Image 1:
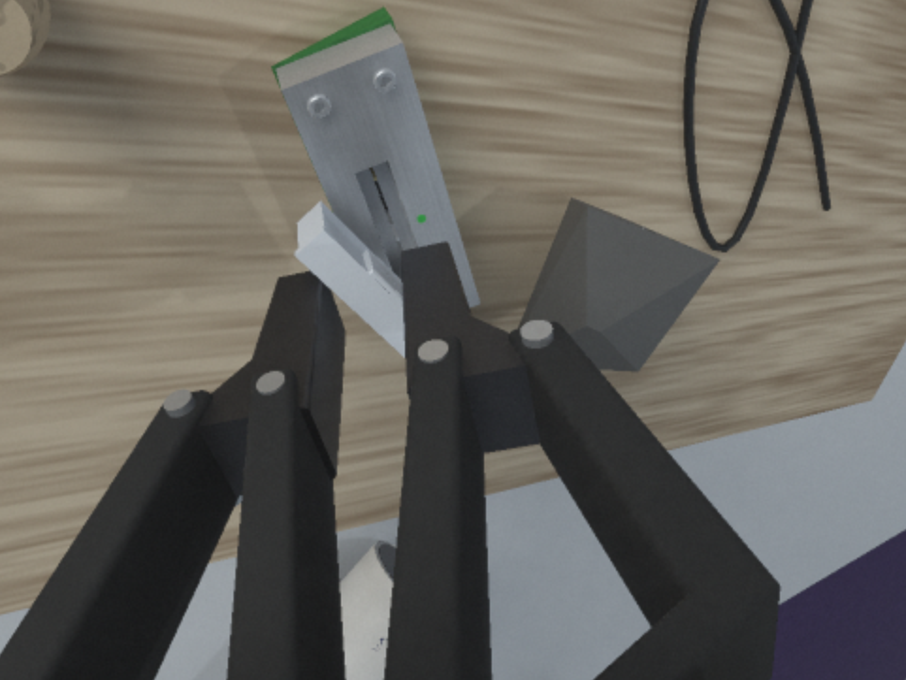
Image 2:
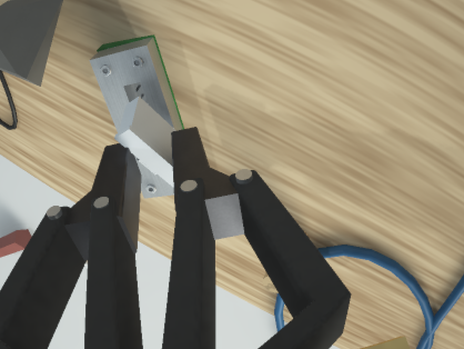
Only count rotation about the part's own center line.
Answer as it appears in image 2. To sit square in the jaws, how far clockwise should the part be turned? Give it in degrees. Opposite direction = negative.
28
